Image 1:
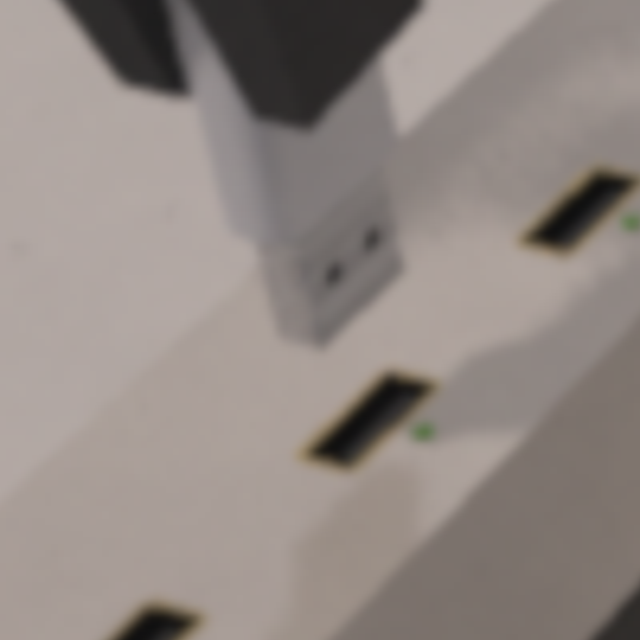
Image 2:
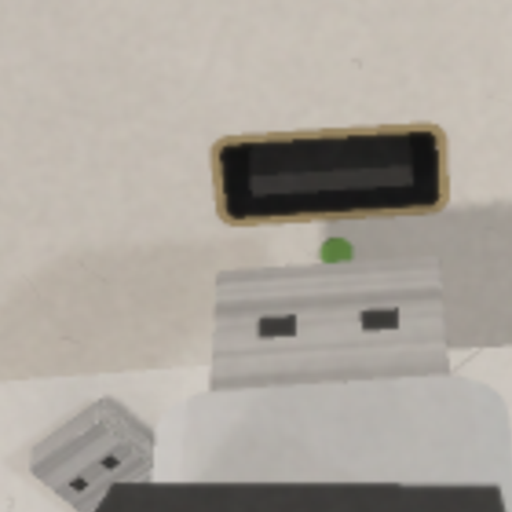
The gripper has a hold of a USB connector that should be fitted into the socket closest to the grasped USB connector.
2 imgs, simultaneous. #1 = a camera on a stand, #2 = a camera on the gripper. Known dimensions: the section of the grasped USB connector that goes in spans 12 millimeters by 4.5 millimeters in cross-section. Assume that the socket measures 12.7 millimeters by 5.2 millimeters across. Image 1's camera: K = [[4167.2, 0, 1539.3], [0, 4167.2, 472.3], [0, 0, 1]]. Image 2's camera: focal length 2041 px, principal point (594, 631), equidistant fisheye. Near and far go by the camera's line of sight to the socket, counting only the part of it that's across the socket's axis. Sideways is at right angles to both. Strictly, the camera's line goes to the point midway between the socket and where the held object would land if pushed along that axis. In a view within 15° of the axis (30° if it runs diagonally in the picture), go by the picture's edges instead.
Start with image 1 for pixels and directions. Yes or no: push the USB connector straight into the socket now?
Yes. It's lined up and straight, so push it straight in.
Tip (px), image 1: (343, 306)
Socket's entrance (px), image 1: (369, 420)
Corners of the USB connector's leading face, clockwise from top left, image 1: (276, 340), (362, 260), (407, 272), (322, 353)
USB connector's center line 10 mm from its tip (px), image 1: (319, 207)
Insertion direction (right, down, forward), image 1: [0.01, 0.78, 0.63]
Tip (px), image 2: (330, 294)
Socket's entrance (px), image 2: (330, 174)
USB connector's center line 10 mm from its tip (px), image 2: (332, 409)
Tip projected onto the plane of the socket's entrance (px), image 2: (329, 176)
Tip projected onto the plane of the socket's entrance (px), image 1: (370, 420)
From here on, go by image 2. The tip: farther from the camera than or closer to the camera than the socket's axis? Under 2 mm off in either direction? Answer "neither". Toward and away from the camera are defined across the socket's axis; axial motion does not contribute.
neither
